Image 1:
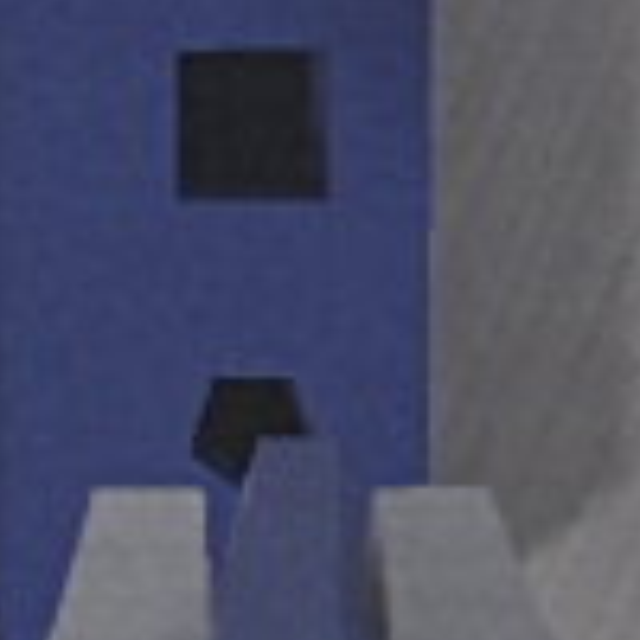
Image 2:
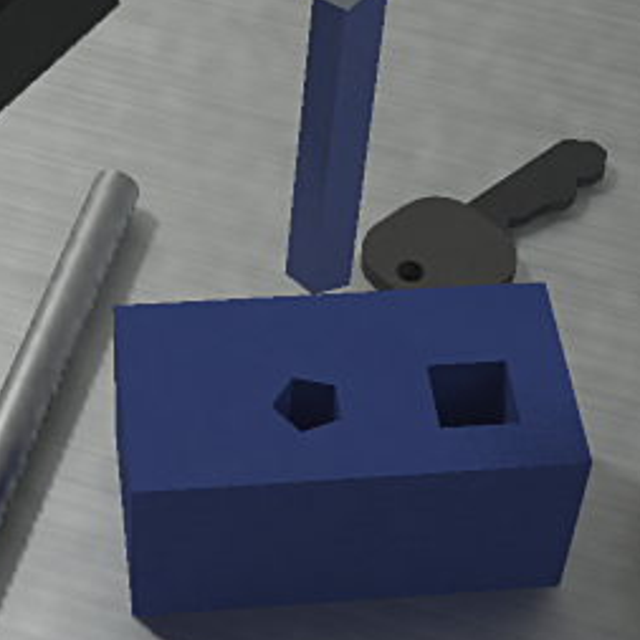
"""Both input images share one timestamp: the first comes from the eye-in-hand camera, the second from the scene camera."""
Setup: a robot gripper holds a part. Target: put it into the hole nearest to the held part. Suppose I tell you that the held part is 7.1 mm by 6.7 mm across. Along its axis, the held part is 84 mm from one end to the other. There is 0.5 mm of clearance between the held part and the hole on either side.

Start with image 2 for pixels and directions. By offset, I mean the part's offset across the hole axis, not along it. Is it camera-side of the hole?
Yes.

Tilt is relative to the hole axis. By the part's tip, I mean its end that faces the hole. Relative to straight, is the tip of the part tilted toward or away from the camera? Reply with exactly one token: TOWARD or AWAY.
TOWARD

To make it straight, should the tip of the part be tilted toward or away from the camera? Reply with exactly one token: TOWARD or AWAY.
AWAY

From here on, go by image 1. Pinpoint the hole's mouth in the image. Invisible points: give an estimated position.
x=253, y=432

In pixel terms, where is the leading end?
x=298, y=491

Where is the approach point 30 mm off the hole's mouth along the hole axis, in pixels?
x=290, y=504

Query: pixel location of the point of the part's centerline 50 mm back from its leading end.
x=286, y=629

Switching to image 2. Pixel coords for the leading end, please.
x=318, y=276

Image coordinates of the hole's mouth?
x=308, y=404

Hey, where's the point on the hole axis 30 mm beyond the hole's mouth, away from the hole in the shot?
x=325, y=222

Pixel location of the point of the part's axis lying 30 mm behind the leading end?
x=345, y=45

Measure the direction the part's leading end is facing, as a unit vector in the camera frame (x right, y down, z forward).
[-0.08, 0.68, 0.73]

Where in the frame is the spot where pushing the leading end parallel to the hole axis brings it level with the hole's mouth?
x=306, y=410

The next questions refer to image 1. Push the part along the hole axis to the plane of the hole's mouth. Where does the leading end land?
x=269, y=437
